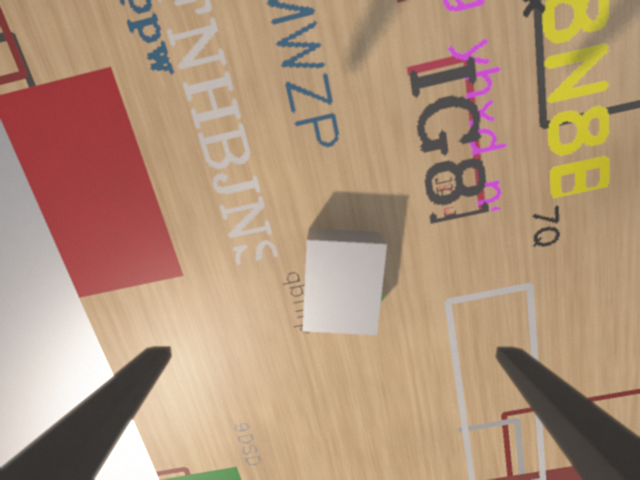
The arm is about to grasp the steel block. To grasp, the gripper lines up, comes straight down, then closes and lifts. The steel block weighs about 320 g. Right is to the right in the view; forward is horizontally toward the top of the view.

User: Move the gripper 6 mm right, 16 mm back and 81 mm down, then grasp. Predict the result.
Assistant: It's held firmly, and lifts cleanly.

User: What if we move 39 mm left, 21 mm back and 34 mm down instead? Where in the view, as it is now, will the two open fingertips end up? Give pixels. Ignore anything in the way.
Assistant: (110, 349) and (339, 350)

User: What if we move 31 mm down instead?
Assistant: (208, 300) and (453, 300)

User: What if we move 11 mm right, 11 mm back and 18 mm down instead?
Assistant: (231, 348) and (498, 348)
